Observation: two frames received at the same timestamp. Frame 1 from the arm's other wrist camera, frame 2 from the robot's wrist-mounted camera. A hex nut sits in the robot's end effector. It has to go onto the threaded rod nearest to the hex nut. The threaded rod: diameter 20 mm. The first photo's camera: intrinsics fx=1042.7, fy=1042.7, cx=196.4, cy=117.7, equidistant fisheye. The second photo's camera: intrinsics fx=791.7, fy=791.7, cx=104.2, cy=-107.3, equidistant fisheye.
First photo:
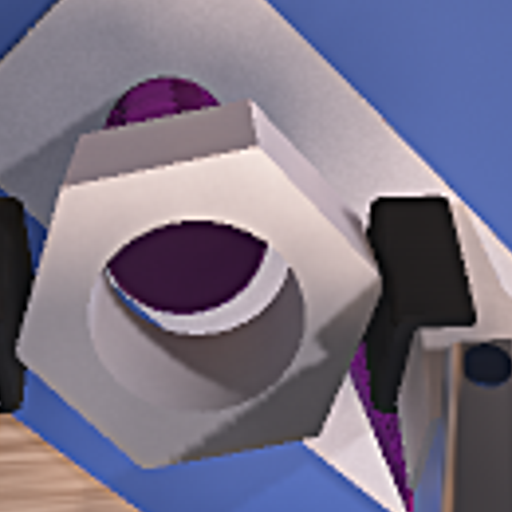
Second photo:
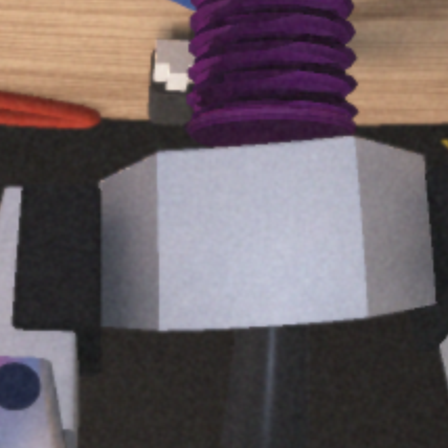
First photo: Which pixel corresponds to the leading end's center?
(197, 251)
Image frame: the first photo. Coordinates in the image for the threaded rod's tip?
(185, 242)
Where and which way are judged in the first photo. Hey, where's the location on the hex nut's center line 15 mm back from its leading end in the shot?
(197, 311)
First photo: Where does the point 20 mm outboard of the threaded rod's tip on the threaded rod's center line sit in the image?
(199, 320)
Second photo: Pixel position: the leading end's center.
(260, 171)
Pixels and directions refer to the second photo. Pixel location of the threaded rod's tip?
(271, 137)
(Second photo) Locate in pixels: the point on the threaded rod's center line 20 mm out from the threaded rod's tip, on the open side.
(266, 314)
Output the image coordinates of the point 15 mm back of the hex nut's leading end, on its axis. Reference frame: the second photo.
(266, 303)
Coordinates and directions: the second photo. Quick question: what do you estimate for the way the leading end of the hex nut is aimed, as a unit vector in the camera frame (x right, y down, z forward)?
[0.00, -0.87, 0.50]
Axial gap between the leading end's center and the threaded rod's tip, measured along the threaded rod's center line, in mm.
3.8 mm
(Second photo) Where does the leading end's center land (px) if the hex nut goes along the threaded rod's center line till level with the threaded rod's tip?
(261, 138)
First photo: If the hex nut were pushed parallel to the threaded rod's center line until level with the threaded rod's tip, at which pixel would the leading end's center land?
(194, 238)
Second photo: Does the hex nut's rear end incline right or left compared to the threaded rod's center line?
Right
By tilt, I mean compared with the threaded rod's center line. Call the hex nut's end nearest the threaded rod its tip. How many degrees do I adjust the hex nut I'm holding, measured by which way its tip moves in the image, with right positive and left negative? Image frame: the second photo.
4°
